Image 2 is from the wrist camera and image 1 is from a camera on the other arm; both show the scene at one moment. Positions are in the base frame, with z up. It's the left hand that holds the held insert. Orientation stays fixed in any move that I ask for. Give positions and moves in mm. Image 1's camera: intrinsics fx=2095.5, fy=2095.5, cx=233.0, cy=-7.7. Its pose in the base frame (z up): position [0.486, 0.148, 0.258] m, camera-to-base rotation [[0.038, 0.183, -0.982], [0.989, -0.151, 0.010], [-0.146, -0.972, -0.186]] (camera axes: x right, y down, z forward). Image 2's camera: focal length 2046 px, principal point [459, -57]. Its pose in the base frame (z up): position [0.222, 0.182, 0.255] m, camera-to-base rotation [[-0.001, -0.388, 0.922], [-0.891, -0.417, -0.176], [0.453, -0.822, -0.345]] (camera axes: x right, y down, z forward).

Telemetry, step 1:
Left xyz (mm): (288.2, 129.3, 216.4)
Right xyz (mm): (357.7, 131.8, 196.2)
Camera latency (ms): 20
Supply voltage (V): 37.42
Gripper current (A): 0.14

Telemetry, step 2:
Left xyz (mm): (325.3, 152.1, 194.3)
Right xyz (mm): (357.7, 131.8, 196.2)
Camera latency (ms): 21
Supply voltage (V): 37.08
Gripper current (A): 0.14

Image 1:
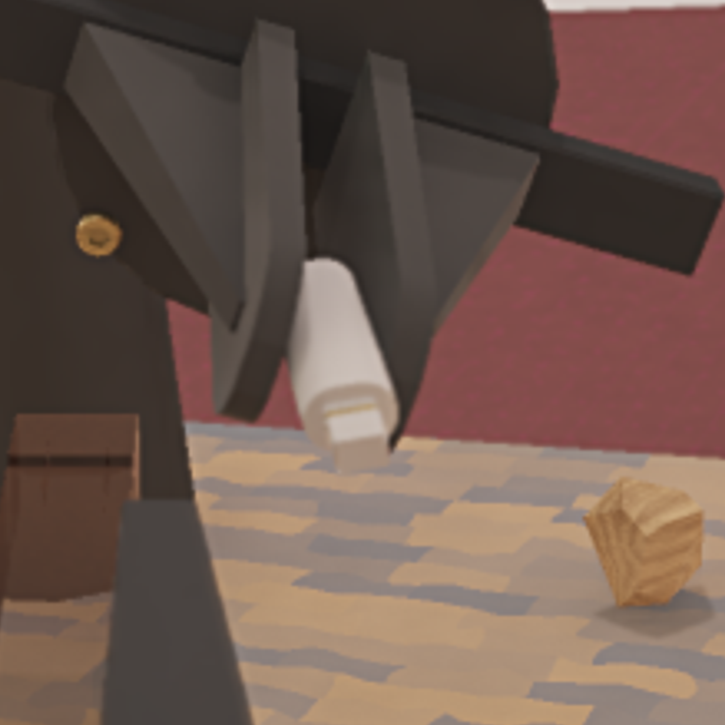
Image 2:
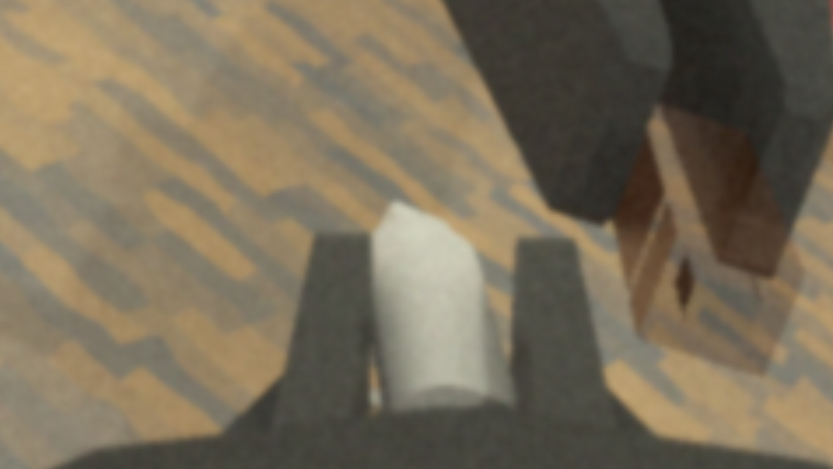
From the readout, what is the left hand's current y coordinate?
152.1 mm
